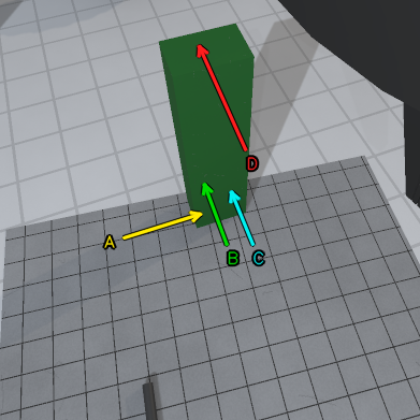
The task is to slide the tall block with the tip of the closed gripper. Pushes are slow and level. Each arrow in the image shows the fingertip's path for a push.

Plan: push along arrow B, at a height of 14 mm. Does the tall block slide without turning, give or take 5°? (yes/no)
no
